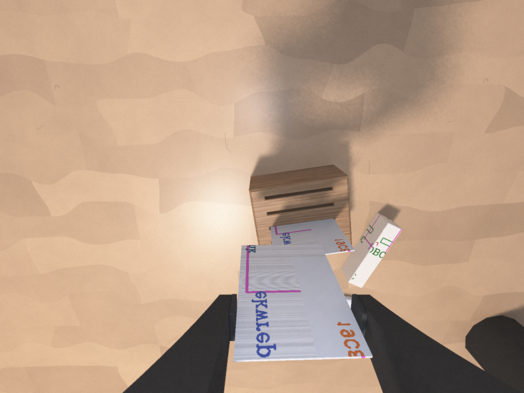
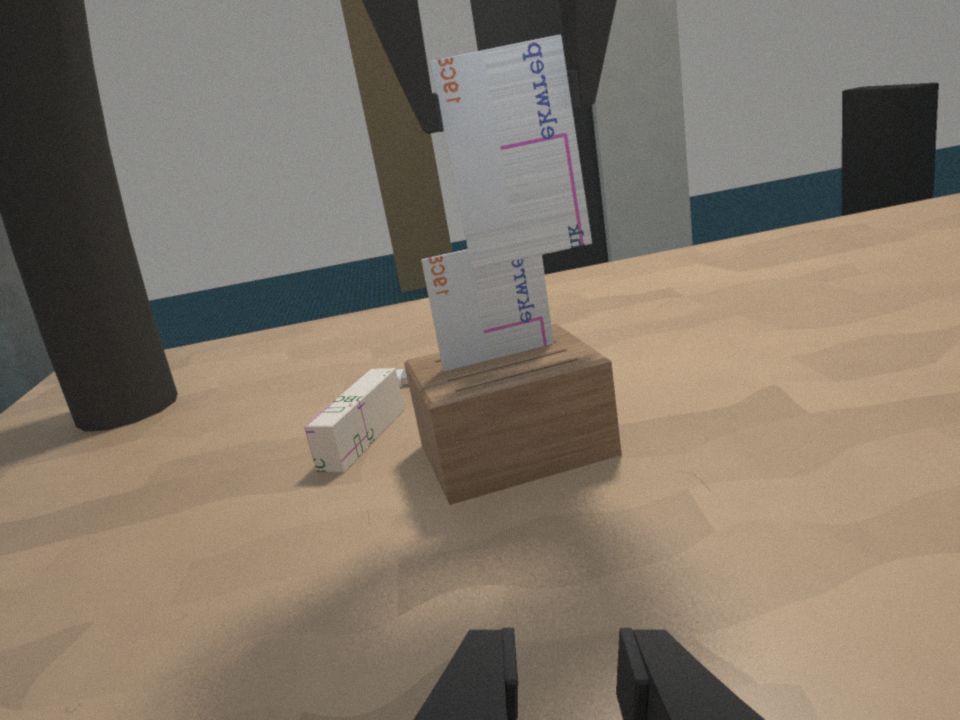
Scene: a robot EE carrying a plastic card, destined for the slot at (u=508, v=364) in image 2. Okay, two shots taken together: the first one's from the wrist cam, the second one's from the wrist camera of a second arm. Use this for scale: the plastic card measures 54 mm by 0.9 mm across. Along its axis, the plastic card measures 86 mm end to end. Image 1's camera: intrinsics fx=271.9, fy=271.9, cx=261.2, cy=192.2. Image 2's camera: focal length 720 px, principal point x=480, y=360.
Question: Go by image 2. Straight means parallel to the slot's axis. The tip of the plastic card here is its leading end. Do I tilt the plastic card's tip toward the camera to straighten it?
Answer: No.
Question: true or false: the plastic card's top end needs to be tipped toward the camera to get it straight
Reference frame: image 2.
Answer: true
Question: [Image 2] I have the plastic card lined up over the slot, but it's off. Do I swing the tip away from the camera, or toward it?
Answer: Away from the camera.
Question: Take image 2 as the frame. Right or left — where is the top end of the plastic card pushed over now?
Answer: It is pushed over to the left.
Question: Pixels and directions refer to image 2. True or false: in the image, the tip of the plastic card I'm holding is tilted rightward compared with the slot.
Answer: True
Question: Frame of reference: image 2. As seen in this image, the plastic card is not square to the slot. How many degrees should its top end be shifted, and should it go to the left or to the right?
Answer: 2 degrees, to the right
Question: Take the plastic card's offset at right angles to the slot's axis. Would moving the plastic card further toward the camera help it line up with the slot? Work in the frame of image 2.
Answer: Yes
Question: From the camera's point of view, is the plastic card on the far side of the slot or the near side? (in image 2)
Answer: The far side
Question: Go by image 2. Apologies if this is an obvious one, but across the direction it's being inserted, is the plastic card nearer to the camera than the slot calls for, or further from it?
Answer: further
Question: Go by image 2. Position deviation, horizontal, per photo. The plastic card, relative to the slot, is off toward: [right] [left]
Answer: Right
